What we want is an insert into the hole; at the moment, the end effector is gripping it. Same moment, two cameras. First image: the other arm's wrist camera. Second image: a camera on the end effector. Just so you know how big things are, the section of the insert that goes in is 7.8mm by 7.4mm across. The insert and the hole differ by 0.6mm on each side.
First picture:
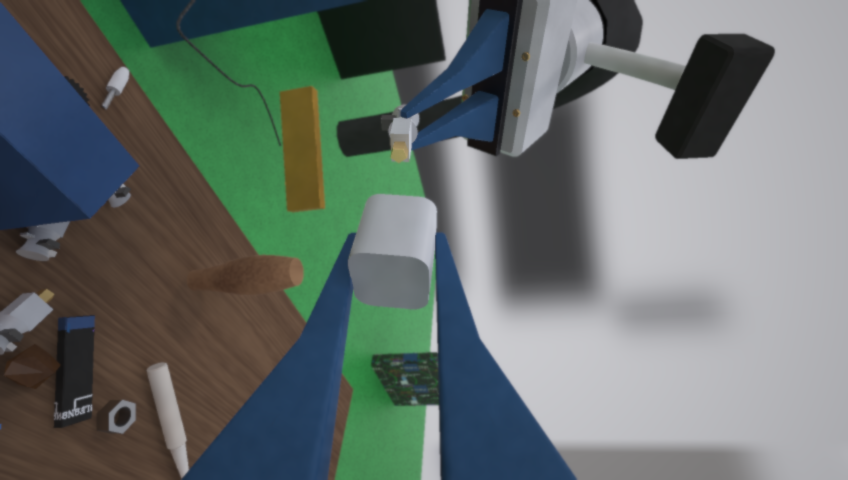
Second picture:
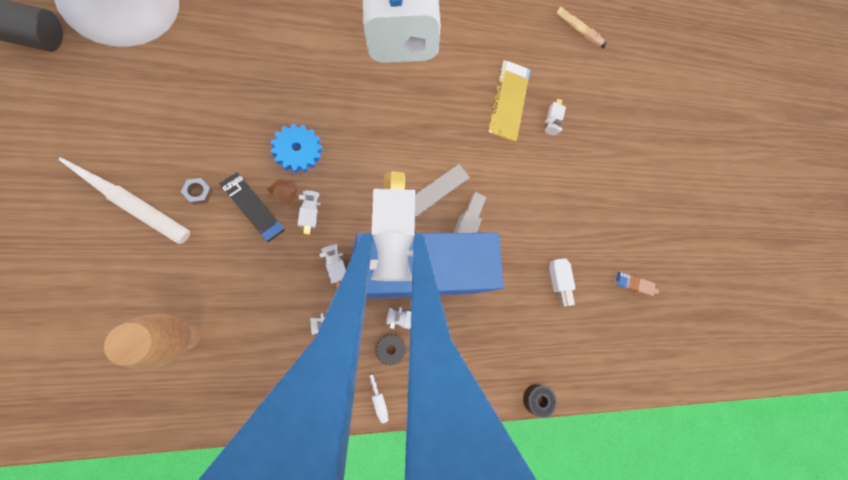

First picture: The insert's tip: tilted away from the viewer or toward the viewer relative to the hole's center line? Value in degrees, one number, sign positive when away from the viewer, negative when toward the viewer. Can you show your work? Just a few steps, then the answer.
Tip at x=398, y=155
30 mm back along its center line: x=404, y=125
If it were straight, that would be at x=407, y=120
The difference has a component of 5.0 px away from the viewer
At about 1.75 px/mm, that's 5.0 / 1.75 = 2.9 mm
Its rear end leans asin(2.9 / 30) = 6° that way, so its tip points toward the viewer
Answer: -6
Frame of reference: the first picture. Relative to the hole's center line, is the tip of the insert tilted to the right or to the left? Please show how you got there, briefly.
Tip at x=398, y=155
30 mm back along its center line: x=404, y=125
If it were straight, that would be at x=407, y=120
The difference has a component of 2.3 px to the left
At about 2.0 px/mm, that's 2.3 / 2.0 = 1.2 mm
Its rear end leans asin(1.2 / 30) = 2° that way, so its tip points to the right
Answer: Right
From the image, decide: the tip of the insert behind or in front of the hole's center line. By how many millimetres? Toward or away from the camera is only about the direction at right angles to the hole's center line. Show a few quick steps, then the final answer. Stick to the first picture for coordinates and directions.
The first picture: tip at x=398, y=155, hole at x=394, y=213
The second picture: tip at x=395, y=174, hole at x=415, y=44
Let g be the gap along the axis, d the offset away from the first picture's camera, and s the offset to the right in the first picture
s ≈ -3.9 mm
In the first picture it looks 25.9 mm out along the axis: 0.7 g - 0.72 d - 0.01 s = 25.9
In the second picture it looks -10.2 mm across the axis (right is positive): -0.98 d - 0.2 s = -10.2
Solving: g = 48.5 mm, d = 11.2 mm
Answer: Behind, 11.2 mm
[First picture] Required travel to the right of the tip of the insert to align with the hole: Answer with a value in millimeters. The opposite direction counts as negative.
+3.9
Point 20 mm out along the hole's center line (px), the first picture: x=402, y=178
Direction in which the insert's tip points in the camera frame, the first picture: [-0.05, 0.67, -0.74]
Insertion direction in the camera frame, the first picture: [-0.11, 0.72, -0.68]
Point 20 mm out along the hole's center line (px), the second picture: x=418, y=92
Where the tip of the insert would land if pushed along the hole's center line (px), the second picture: x=389, y=57
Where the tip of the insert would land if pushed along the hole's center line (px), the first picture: x=378, y=232
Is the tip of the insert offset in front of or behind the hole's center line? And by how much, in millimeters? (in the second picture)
Behind, 6.5 mm
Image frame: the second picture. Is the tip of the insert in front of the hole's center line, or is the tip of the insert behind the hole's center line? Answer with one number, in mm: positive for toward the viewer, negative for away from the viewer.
-6.5
